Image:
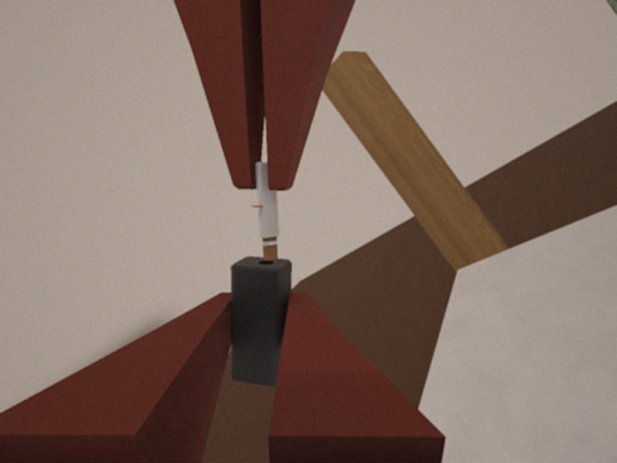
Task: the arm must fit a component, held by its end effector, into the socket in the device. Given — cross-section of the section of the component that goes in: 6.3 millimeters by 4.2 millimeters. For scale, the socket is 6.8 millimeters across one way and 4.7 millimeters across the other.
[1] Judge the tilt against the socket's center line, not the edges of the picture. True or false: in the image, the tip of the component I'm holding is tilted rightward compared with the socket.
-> True
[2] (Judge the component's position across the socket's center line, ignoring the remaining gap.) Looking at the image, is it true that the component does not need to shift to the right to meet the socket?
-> Yes
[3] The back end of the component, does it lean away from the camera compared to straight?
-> Yes
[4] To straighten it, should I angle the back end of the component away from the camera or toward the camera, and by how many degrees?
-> Toward the camera, 6 degrees
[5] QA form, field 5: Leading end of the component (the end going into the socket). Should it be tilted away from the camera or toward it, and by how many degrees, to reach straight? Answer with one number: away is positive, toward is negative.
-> 6°
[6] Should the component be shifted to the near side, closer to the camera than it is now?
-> No
